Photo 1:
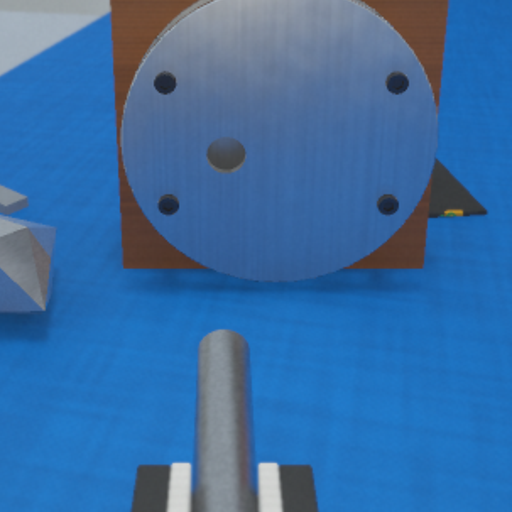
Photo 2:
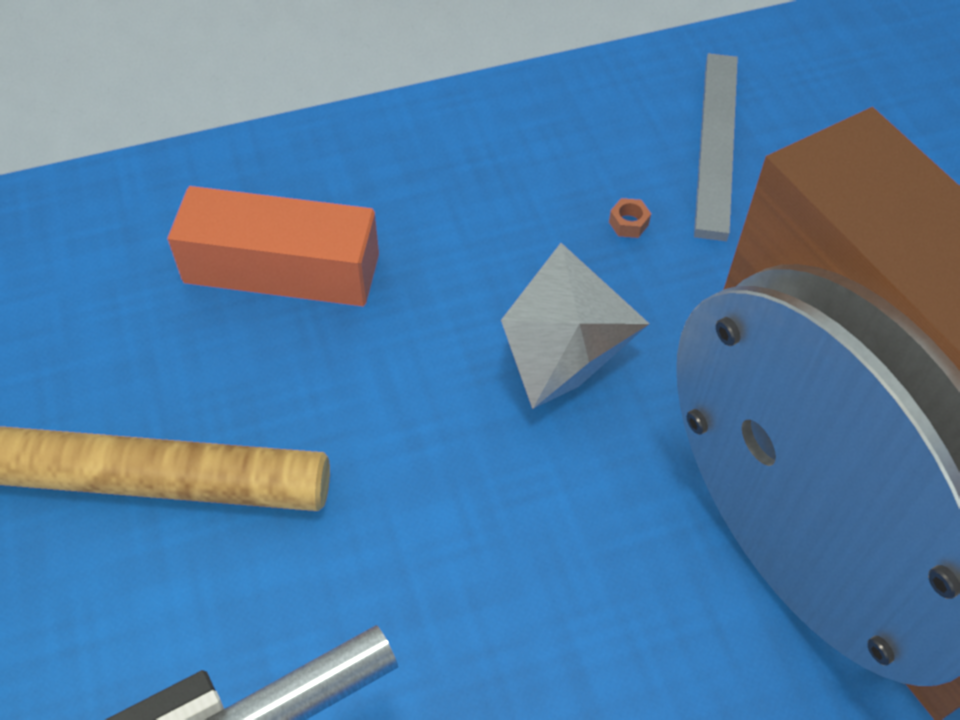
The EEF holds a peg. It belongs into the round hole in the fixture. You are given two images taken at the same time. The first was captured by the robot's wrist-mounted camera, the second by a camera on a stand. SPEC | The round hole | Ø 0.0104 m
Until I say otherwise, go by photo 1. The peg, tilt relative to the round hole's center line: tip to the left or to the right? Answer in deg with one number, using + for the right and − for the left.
0
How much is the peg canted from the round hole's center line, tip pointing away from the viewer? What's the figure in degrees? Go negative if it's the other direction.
0
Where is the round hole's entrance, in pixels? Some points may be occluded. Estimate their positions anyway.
(226, 155)
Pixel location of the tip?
(223, 351)
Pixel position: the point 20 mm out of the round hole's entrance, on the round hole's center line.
(226, 187)
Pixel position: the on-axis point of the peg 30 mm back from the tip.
(224, 497)
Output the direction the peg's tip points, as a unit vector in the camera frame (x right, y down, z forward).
[0.00, -0.33, 0.94]
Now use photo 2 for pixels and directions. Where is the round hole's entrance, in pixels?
(758, 442)
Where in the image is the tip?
(387, 646)
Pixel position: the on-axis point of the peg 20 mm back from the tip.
(285, 703)
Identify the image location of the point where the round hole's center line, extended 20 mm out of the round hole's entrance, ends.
(677, 487)
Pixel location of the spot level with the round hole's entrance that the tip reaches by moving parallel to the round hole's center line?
(756, 441)
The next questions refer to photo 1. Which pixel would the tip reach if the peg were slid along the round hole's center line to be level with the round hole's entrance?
(224, 156)
